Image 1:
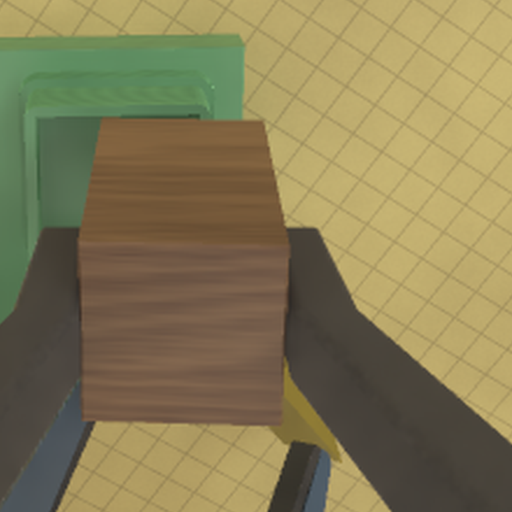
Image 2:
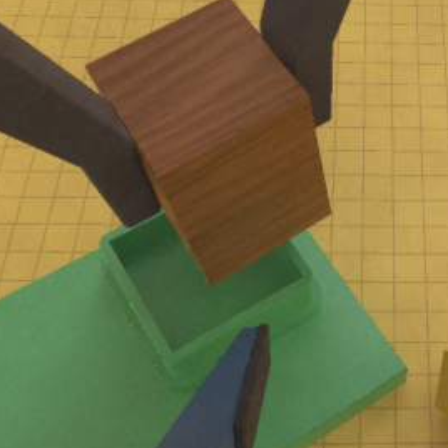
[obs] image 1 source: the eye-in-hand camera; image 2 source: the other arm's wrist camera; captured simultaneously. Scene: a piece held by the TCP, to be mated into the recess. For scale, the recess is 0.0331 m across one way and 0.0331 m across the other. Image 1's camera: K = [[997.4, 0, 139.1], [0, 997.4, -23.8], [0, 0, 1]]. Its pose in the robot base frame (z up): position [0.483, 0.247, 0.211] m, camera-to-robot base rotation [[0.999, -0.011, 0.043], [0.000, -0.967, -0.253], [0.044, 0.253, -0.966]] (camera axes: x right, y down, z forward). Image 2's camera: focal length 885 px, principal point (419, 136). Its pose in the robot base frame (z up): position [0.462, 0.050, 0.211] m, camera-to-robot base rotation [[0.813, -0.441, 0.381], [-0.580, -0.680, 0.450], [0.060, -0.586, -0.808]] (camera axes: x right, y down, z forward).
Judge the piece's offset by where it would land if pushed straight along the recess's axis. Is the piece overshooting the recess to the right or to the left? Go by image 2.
right

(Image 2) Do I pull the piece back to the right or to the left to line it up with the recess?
left

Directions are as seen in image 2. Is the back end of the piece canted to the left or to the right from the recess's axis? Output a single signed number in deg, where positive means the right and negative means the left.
-5

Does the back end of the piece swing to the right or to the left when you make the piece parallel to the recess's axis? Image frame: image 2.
right

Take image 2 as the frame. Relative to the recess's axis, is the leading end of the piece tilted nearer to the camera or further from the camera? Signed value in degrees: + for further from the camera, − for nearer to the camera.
+1

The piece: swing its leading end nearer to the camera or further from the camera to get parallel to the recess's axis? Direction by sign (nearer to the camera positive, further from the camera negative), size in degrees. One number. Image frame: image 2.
+1

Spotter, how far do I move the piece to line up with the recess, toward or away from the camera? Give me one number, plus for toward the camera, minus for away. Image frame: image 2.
+7 mm
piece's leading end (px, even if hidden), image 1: (181, 191)
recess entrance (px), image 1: (118, 190)
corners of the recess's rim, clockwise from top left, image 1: (35, 117), (199, 114), (197, 261), (39, 264)
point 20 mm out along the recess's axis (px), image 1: (121, 240)
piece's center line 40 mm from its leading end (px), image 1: (182, 309)
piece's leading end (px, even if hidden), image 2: (239, 201)
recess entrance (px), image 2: (205, 258)
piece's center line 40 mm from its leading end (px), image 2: (202, 101)
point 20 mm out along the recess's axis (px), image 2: (192, 214)
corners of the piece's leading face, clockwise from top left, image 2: (151, 188), (263, 126), (329, 214), (212, 285)
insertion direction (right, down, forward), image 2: [-0.06, 0.59, 0.81]
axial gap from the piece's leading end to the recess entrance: 9 mm
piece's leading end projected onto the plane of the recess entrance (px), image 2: (243, 221)
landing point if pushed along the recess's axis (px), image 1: (178, 171)

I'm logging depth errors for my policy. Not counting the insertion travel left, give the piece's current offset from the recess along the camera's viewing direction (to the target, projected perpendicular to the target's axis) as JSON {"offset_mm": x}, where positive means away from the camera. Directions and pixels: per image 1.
{"offset_mm": -3}

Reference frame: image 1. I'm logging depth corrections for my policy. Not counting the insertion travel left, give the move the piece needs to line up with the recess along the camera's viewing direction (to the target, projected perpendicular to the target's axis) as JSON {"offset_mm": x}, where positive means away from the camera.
{"offset_mm": 3}

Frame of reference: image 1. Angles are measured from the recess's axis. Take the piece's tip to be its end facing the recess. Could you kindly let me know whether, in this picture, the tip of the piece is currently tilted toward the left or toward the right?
The tip is tilted toward the right.
